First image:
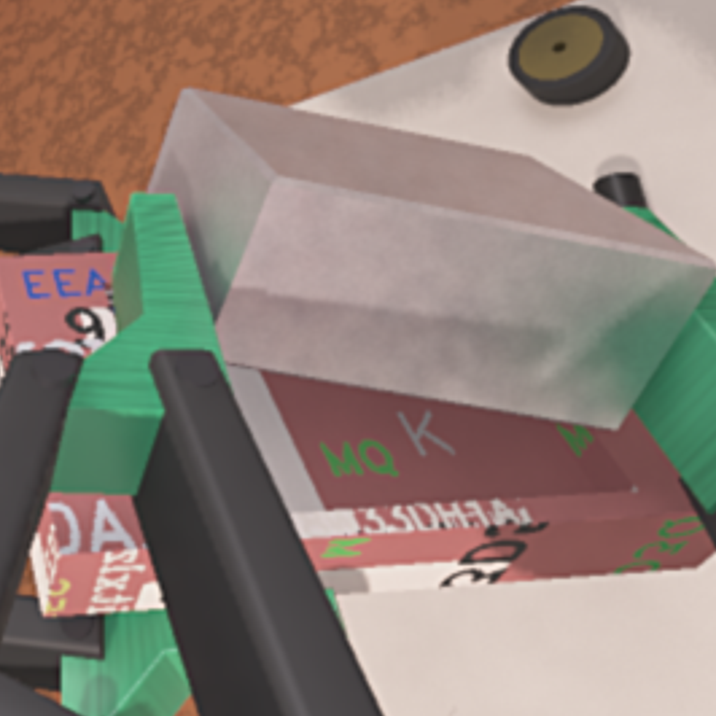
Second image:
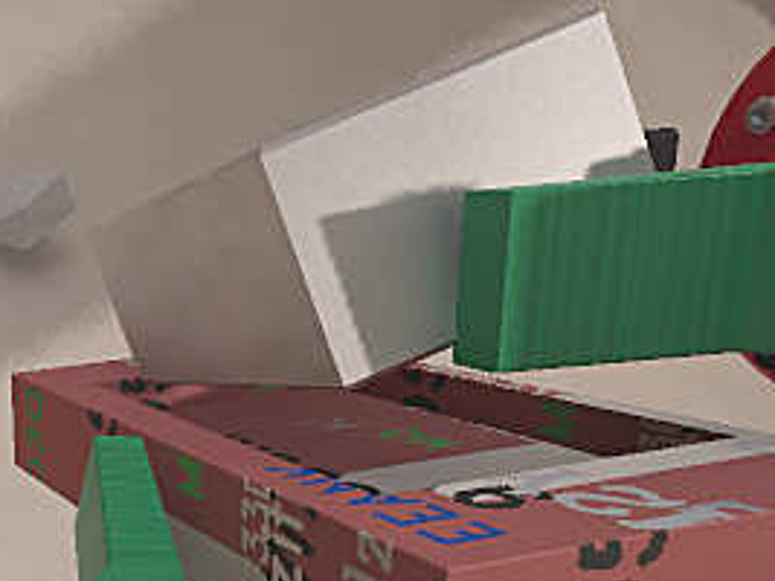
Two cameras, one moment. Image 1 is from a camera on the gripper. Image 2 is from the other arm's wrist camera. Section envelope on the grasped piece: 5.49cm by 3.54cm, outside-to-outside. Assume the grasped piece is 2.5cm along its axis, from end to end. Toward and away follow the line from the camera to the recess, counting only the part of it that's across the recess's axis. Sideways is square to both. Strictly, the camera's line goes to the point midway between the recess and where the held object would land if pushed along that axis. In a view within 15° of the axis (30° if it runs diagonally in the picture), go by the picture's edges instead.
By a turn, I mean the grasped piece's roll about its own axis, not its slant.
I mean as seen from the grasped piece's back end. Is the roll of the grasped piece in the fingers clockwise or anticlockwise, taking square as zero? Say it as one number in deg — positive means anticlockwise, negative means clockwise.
2
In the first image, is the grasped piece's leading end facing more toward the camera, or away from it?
away
